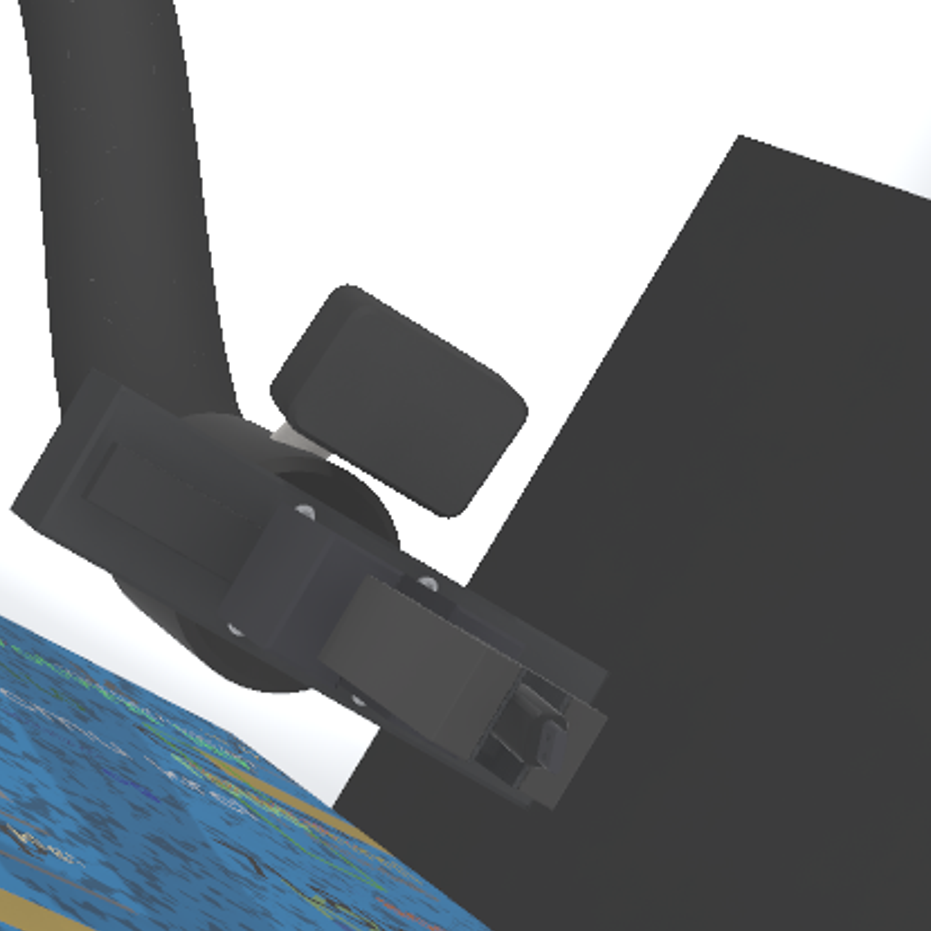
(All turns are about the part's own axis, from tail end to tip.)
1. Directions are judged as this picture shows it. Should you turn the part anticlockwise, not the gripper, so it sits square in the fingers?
No

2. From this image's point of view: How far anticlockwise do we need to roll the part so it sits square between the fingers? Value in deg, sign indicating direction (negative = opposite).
-22
